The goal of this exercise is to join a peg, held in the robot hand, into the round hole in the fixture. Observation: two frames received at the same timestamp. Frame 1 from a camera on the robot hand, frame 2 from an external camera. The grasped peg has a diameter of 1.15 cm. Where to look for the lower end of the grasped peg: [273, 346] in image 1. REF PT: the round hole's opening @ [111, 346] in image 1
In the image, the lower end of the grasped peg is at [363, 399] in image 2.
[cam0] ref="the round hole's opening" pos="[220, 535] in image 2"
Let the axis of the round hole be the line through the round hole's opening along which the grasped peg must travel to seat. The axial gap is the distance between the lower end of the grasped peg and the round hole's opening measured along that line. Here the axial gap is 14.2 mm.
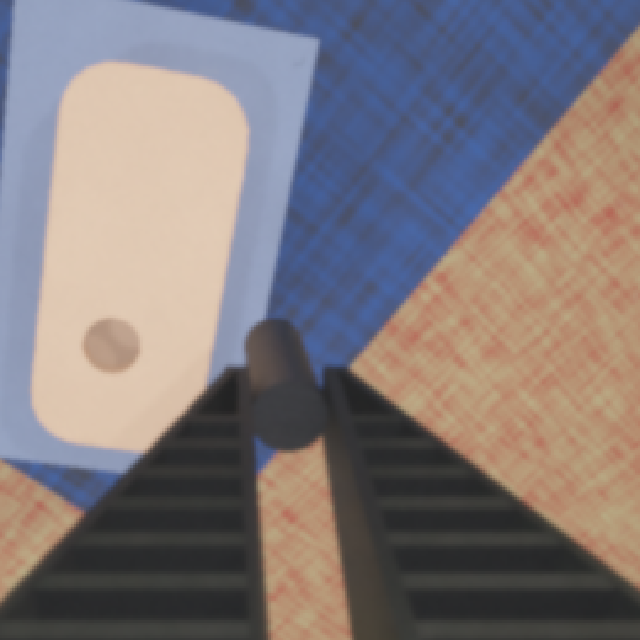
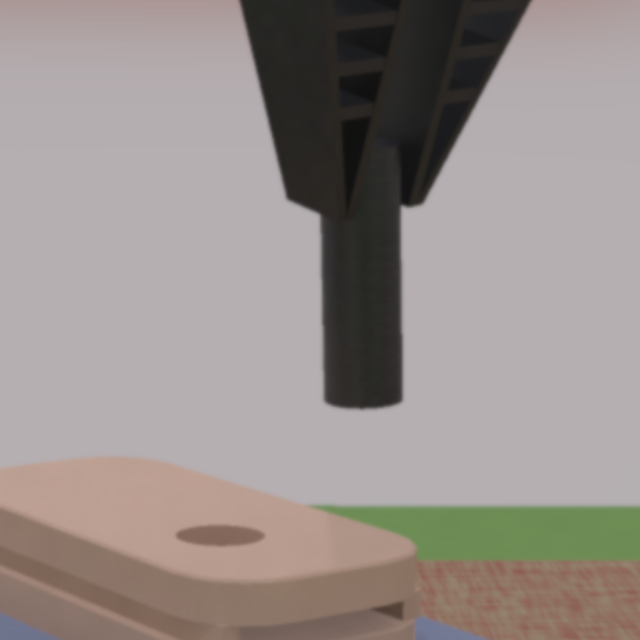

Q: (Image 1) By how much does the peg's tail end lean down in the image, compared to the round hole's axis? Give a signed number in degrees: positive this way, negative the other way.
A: 1.3
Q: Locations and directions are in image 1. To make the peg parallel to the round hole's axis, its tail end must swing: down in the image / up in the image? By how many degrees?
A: Up, 1.3°
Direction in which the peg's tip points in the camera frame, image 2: [0.02, 0.98, 0.20]
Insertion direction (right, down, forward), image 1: [-0.08, -0.34, 0.94]
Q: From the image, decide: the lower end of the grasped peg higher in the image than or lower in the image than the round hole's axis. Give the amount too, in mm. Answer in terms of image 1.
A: Higher, 3.1 mm
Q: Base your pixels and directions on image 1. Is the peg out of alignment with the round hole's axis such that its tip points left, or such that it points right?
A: Right
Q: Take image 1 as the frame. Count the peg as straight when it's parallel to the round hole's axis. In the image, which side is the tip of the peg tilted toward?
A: Right
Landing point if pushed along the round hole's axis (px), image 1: [264, 328]
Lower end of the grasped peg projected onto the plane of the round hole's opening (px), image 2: [361, 496]
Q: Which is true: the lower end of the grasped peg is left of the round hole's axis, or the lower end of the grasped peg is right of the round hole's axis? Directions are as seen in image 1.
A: Right
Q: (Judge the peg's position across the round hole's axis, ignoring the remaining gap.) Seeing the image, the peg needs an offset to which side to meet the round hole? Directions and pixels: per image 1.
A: The left
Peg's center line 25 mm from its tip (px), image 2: [360, 227]
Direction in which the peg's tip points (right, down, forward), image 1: [0.00, -0.36, 0.93]
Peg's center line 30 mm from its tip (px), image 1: [285, 401]
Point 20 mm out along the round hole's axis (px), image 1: [105, 374]
